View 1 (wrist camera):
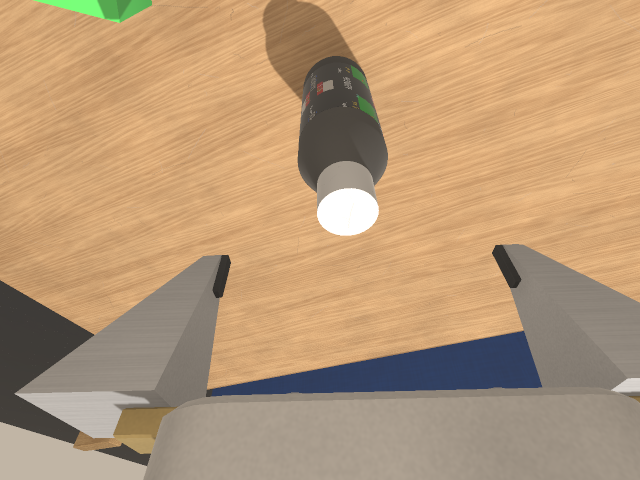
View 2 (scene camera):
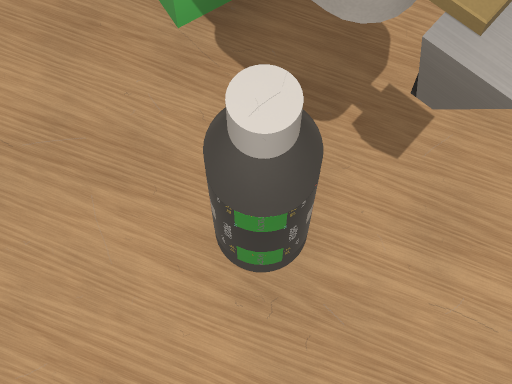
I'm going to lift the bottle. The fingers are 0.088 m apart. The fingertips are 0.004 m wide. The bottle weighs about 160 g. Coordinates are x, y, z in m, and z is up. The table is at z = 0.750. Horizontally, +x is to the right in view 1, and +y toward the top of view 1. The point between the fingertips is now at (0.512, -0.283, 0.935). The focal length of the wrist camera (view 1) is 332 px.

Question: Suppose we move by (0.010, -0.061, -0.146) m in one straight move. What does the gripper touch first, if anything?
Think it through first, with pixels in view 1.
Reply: Path of the gripper's tip: (360, 253) to (348, 169)
Height above the table: 0.185 m to 0.039 m
After 0.099 m, the body of the gripper hits the bottle at (349, 234).
Answer: The bottle
